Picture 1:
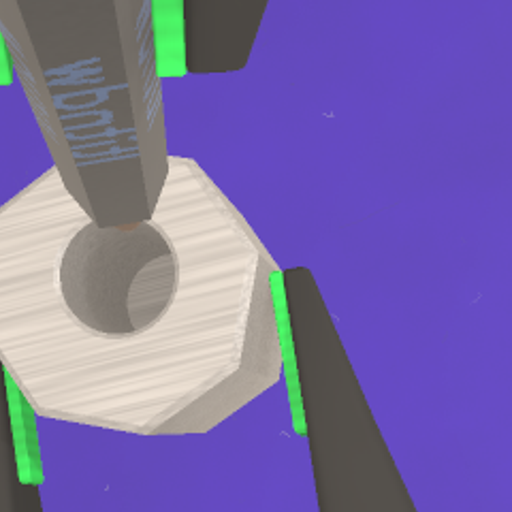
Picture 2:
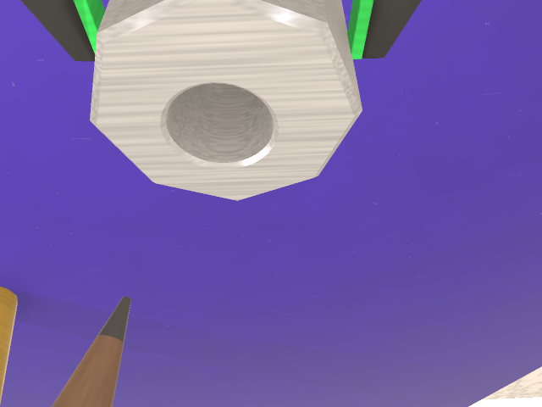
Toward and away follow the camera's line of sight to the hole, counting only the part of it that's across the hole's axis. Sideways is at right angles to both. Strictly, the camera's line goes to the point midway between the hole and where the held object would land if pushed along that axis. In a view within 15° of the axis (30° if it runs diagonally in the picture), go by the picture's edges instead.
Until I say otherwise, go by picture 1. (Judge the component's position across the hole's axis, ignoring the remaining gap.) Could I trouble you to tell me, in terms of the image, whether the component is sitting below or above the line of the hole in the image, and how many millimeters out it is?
Above, 6 mm
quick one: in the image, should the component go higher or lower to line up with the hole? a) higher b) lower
b
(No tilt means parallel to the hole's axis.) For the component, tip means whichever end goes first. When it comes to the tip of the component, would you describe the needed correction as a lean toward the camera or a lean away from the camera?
Toward
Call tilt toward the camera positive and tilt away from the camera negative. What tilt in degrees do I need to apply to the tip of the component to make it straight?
+7.6°
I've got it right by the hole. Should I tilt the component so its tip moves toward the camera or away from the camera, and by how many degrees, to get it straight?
Tip toward the camera, 7.6°
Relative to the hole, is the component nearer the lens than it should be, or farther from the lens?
Nearer
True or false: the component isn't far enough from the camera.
True
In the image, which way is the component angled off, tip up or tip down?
Tip down
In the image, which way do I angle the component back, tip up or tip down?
Tip up
